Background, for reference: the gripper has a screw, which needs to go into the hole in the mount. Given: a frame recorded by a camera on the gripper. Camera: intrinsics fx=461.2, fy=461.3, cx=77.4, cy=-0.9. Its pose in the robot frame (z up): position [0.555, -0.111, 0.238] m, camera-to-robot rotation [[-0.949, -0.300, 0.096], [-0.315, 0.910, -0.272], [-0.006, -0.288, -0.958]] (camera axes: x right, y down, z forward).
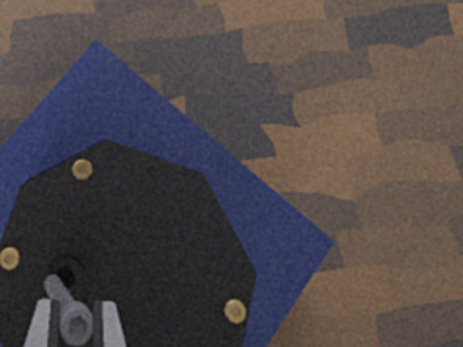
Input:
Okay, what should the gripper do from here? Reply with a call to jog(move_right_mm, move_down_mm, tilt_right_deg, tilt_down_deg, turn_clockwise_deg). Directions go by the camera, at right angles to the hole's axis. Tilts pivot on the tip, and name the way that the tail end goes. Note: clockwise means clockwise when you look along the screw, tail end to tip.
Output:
jog(4.0, -0.9, -12, 3, 0)
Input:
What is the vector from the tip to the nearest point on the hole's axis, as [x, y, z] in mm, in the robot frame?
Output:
[-3.5, -2.1, 0.0]
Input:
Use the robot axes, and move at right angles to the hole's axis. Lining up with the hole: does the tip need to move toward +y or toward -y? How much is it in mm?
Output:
-y, 2.1 mm
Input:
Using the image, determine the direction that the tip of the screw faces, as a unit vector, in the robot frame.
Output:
[0.18, 0.11, -0.98]
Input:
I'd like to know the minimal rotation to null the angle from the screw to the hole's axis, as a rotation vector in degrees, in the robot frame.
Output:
[-6, 10, 0]
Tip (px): (52, 284)
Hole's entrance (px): (65, 279)
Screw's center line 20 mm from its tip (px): (63, 303)
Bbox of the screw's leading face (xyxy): [44, 275, 60, 293]
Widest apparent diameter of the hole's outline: 21 px
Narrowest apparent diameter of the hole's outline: 18 px
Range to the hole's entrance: 16.2 cm
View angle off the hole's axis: 14.6°
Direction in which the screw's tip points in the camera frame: [-0.20, 0.33, 0.92]
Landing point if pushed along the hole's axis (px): (52, 282)
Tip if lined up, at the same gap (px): (65, 281)
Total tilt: 12.0°
